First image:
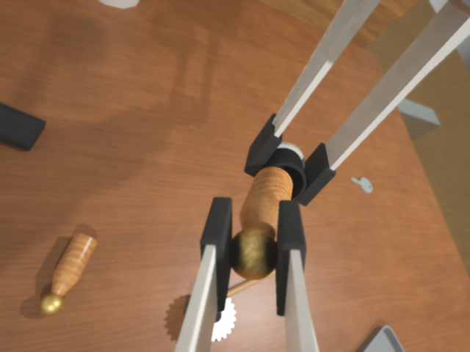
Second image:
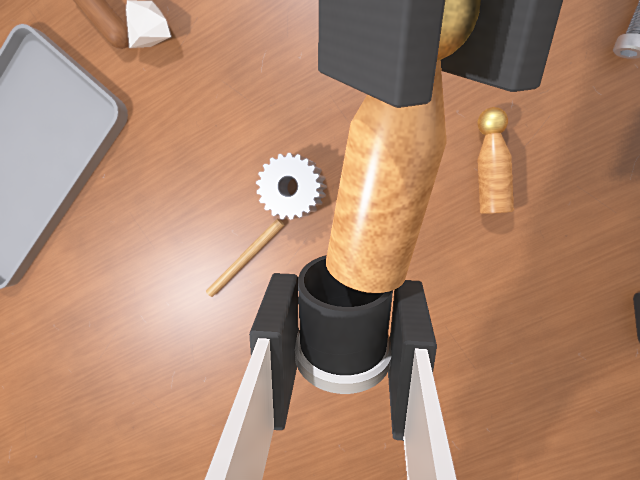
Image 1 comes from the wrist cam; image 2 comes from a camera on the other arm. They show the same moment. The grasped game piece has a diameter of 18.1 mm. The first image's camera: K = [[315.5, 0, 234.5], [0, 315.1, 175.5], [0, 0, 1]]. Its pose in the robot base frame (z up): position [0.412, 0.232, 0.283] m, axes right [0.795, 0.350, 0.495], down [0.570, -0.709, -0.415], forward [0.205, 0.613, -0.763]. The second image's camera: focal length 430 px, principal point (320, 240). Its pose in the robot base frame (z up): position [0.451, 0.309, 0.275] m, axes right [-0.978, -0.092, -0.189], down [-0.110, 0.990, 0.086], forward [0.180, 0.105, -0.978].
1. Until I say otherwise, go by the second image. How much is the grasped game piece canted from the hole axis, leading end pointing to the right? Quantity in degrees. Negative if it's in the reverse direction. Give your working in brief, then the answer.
Leading end at (365, 268)
30 mm back along its center line: (396, 139)
If it were straight, that would be at (374, 138)
The difference has a component of 22.6 px to the right
At about 5.37 px/mm, that's 22.6 / 5.37 = 4.2 mm
Its back end leans asin(4.2 / 30) = 8° that way, so its leading end points to the left
Answer: -8
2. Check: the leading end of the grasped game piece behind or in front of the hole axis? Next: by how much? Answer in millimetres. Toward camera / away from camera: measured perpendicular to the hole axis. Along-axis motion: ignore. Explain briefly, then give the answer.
The second image: leading end at (365, 268), hole at (345, 279)
The first image: leading end at (272, 184), hole at (283, 183)
Let g be the gap along the axis, d the offset away from the second image's camera, and s the offset to the right in the second image
s ≈ 4.3 mm
In the second image it looks 2.6 mm out along the axis: 0.8 g + 0.6 d - 0.02 s = 2.6
In the first image it looks -4.7 mm across the axis (right is positive): -0.63 d - 0.78 s = -4.7
Solving: g = 1.8 mm, d = 2.1 mm
Answer: 2.1 mm behind
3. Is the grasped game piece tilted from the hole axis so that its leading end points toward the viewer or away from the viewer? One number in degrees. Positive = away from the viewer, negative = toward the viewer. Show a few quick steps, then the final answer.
Leading end at (365, 268)
30 mm back along its center line: (396, 139)
If it were straight, that would be at (374, 138)
The difference has a component of 1.5 px away from the viewer
At about 1.76 px/mm, that's 1.5 / 1.76 = 0.9 mm
Its back end leans asin(0.9 / 30) = 2° that way, so its leading end points toward the viewer
Answer: -2
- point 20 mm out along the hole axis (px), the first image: (285, 206)
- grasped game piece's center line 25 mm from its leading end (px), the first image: (265, 211)
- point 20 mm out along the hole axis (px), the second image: (348, 198)
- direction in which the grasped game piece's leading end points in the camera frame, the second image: [-0.14, 0.85, 0.51]
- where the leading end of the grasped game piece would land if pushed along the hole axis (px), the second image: (364, 274)
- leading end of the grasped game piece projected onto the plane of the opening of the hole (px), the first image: (272, 182)
